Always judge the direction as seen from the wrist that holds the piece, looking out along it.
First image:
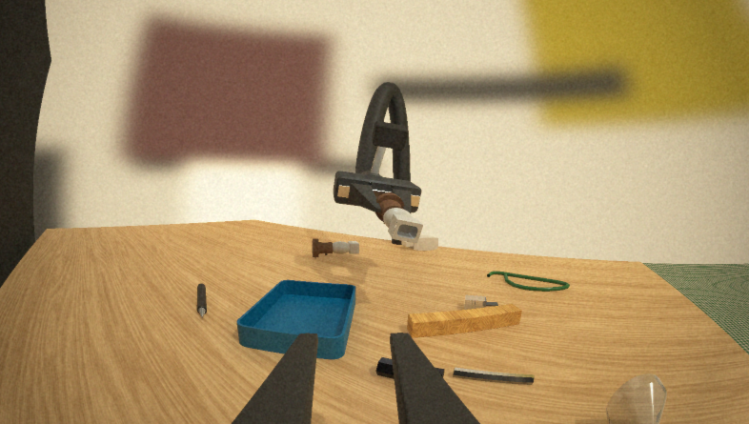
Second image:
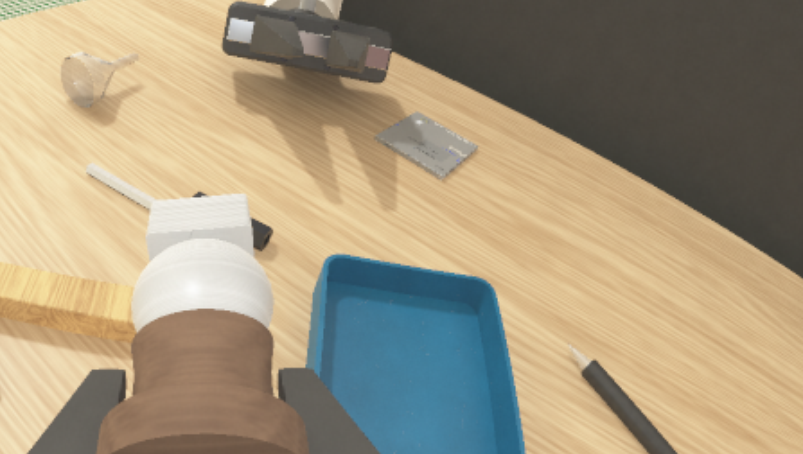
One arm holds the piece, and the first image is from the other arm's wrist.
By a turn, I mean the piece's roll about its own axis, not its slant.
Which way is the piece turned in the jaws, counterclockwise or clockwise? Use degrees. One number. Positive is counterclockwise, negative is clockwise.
5
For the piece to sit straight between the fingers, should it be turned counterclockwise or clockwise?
Clockwise
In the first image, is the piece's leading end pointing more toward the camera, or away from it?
Toward
